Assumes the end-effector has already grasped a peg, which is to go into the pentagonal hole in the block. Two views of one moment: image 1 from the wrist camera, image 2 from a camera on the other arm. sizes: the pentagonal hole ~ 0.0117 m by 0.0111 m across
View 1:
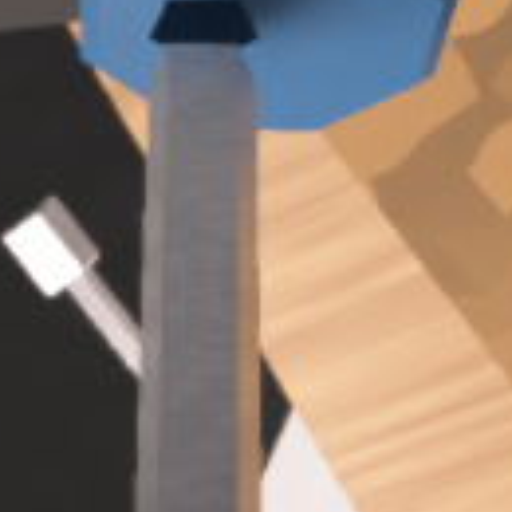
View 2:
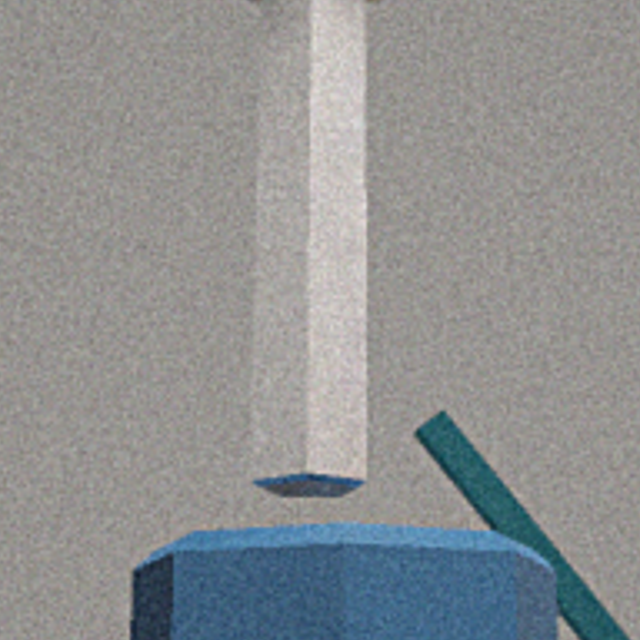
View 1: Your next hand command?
It's lined up and straight, so slide it straight in.
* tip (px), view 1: (202, 67)
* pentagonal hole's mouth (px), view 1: (203, 28)
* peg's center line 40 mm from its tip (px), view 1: (199, 433)
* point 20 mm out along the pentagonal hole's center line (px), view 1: (201, 191)
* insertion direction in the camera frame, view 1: [0.00, -0.86, 0.50]
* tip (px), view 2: (309, 489)
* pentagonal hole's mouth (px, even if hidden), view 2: (309, 543)
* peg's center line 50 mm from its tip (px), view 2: (313, 33)
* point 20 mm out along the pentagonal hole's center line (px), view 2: (311, 342)
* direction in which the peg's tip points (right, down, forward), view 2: [0.00, 0.97, -0.25]
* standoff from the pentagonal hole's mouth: 5 mm
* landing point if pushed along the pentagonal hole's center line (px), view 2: (309, 543)
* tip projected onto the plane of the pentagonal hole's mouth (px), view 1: (203, 27)
